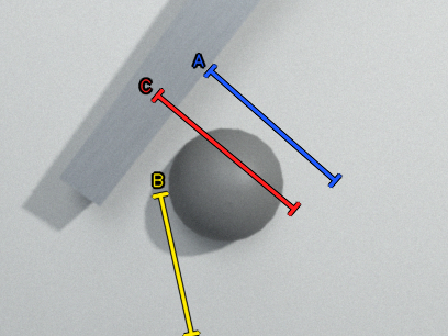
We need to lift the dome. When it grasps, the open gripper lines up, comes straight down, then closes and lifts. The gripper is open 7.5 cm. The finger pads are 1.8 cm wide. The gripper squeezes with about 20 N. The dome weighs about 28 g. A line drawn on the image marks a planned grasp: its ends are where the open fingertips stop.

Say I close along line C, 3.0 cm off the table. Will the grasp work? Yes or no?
No
